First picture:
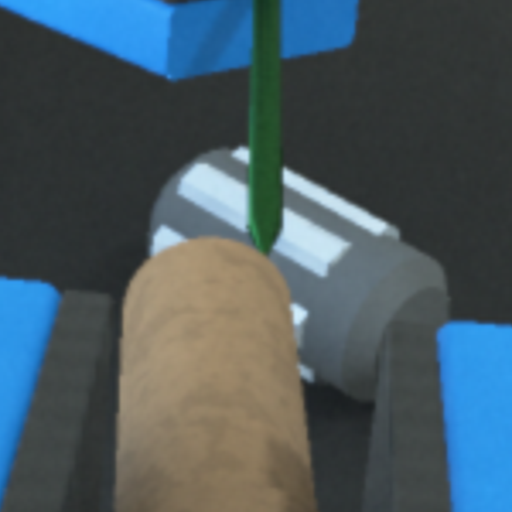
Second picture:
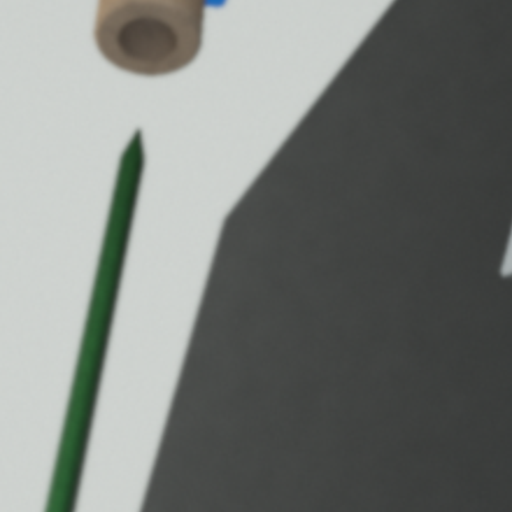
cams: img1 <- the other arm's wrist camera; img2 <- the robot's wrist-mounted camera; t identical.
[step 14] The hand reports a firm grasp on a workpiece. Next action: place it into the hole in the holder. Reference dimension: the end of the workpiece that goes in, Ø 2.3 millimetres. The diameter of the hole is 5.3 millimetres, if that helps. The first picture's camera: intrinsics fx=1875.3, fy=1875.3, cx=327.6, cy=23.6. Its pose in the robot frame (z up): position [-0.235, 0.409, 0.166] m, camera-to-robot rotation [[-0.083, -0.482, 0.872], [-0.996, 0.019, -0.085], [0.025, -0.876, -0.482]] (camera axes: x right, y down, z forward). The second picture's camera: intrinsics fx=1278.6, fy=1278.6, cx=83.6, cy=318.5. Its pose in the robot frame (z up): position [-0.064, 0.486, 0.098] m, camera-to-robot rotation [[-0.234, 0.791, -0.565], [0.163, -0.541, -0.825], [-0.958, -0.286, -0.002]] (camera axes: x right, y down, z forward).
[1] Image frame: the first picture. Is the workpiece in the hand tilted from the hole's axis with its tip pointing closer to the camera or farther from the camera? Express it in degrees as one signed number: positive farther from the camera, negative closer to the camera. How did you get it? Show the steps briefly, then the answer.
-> Tip at (264, 256)
30 mm back along its center line: (266, 45)
If it were straight, that would be at (246, 67)
The difference has a component of 21.5 px closer to the camera
At about 12.12 px/mm, that's 21.5 / 12.12 = 1.8 mm
Its tail end leans asin(1.8 / 30) = 3° that way, so its tip points farther from the camera
=> 3
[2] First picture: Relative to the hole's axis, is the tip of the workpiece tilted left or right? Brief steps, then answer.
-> Tip at (264, 256)
30 mm back along its center line: (266, 45)
If it were straight, that would be at (246, 67)
The difference has a component of 22.1 px right
At about 13.13 px/mm, that's 22.1 / 13.13 = 1.7 mm
Its tail end leans asin(1.7 / 30) = 3° that way, so its tip points left
=> left
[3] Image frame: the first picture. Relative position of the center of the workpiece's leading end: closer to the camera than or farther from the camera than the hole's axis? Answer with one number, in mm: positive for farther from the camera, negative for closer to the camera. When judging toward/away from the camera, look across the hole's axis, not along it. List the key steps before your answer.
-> The first picture: tip at (264, 256), hole at (207, 308)
The second picture: tip at (139, 128), hole at (147, 40)
Let g be the gap along the axis, d the offset away from the first picture's camera, and s the offset to the right in the first picture
s ≈ 3.6 mm
In the first picture it looks 3.0 mm out along the axis: 0.5 g - 0.86 d + 0.03 s = 3.0
In the second picture it looks 7.6 mm out along the axis: 0.69 g + 0.12 d + 0.71 s = 7.6
Solving: g = 7.2 mm, d = 0.8 mm
=> 0.8
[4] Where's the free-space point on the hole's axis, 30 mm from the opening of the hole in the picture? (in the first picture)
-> (200, 98)
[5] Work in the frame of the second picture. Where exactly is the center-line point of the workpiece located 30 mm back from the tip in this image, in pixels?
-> (76, 431)
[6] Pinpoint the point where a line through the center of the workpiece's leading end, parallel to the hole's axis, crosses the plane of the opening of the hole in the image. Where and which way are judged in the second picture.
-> (146, 70)
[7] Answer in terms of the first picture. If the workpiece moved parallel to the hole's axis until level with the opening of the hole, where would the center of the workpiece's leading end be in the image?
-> (270, 316)
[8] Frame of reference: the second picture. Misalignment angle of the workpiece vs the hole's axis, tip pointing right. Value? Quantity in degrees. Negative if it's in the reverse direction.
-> 4
